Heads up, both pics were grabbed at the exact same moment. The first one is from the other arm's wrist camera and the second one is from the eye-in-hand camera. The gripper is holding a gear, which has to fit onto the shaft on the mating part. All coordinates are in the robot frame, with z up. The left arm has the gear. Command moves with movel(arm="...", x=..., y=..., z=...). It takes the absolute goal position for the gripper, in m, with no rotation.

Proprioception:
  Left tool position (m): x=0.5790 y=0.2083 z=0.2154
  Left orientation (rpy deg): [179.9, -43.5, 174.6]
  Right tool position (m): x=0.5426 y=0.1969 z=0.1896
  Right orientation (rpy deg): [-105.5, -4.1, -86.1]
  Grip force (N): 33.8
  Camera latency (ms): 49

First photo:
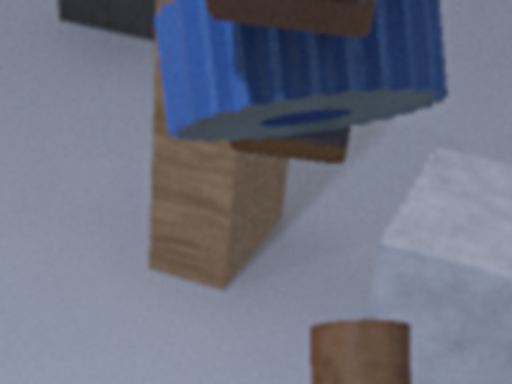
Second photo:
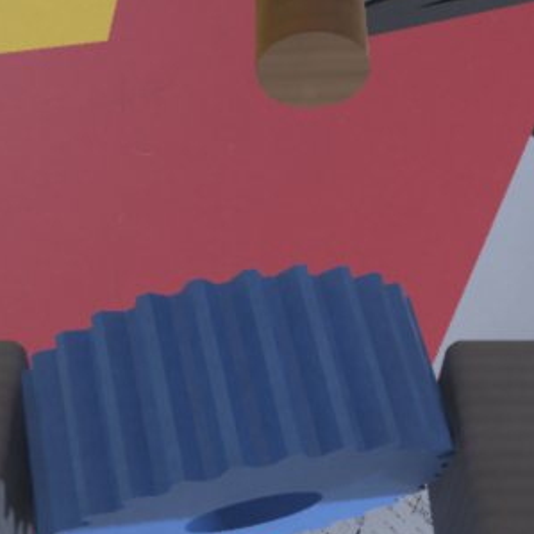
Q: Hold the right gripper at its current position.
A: movel(arm="right", x=0.5426, y=0.1969, z=0.1896)
